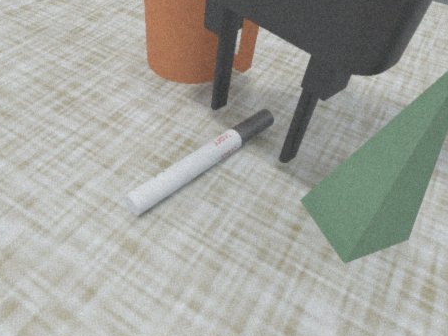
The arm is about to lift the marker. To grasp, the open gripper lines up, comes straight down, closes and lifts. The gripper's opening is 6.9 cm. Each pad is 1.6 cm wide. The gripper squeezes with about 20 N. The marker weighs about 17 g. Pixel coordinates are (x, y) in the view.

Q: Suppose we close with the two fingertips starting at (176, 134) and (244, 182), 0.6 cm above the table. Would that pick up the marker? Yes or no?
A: Yes
